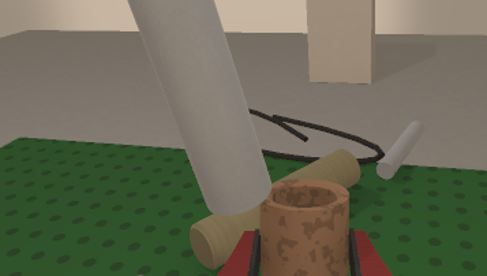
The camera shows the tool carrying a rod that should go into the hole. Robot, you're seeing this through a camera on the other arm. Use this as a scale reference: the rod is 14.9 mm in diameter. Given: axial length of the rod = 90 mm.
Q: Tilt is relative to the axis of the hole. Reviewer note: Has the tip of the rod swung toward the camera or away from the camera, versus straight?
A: The tip has swung 14° away from the camera.
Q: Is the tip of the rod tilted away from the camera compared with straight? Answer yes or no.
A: yes
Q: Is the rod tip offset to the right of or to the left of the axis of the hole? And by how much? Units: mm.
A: left, 15.3 mm
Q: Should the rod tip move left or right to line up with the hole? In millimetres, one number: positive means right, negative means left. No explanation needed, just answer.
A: 15.3
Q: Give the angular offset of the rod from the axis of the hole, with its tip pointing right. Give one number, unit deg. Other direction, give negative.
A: 14
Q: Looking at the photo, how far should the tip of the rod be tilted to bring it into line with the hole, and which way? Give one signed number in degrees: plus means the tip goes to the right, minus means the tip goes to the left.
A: -14°
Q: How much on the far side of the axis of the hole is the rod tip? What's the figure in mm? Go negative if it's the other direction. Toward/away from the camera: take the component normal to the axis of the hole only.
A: -10.5
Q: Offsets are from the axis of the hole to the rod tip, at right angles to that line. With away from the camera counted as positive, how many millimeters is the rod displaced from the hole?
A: -10.5 mm
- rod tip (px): (239, 193)
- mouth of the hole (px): (304, 193)
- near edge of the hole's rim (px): (306, 205)
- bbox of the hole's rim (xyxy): [271, 182, 337, 205]
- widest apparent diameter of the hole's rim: 65 px
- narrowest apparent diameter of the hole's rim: 23 px
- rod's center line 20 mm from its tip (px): (212, 115)
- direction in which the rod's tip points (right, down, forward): [0.23, 0.89, 0.39]
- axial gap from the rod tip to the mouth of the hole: 4.3 mm
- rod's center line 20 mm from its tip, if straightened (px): (237, 105)
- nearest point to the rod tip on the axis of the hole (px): (304, 176)
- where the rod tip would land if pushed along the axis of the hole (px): (240, 212)
